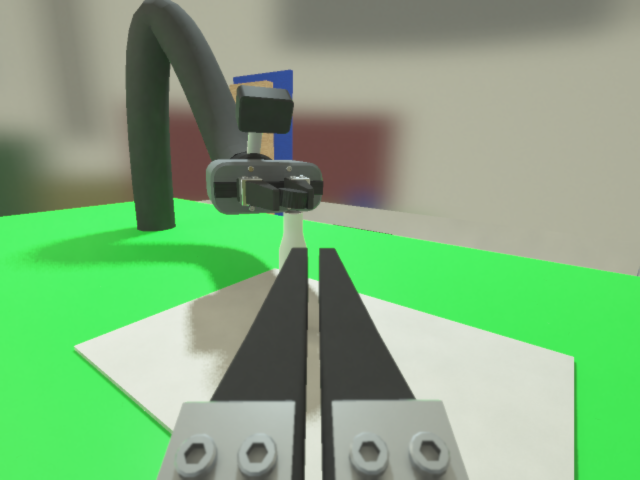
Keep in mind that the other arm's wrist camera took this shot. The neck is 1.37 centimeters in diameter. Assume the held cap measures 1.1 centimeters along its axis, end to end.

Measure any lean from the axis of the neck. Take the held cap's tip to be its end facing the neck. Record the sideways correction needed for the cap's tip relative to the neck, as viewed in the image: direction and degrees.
Right, 8°
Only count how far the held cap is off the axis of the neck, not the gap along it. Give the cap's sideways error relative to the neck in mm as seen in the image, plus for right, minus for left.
-2 mm
